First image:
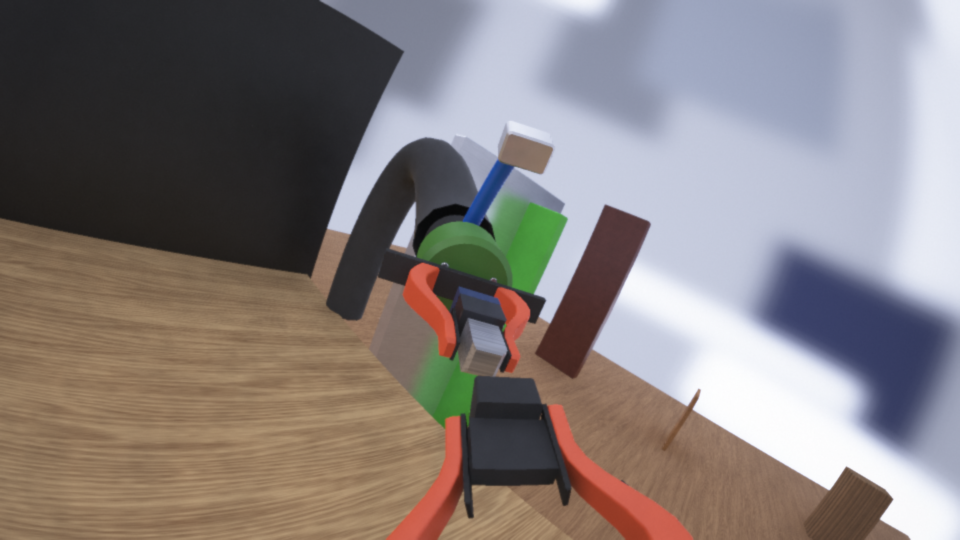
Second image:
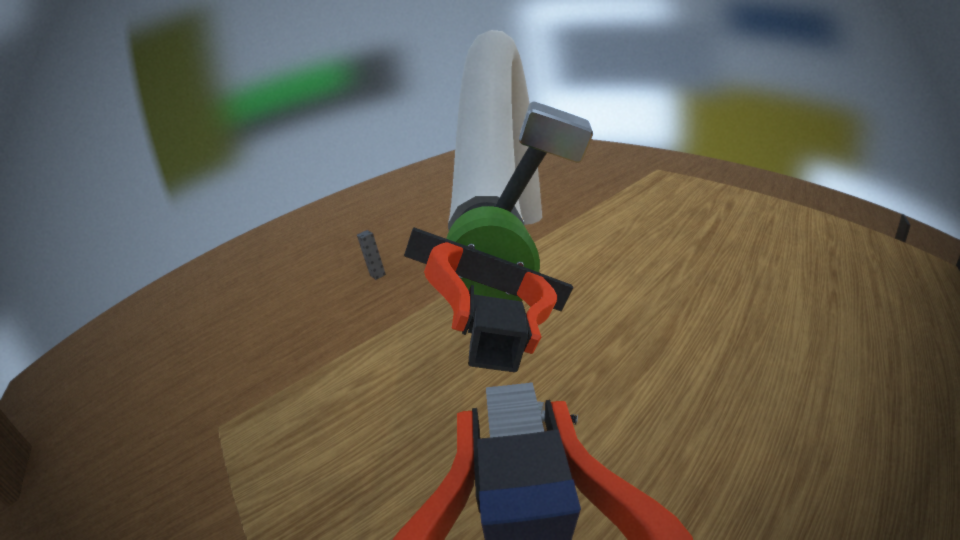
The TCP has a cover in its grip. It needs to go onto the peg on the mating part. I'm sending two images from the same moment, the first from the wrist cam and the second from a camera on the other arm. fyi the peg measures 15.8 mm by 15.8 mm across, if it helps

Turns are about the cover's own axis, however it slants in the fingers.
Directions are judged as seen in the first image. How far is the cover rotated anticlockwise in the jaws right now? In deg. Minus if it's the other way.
-12

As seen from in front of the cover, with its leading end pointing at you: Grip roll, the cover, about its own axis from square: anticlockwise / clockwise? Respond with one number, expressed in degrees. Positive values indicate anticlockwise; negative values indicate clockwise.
12

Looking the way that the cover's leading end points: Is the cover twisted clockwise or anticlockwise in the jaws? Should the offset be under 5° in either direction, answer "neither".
clockwise
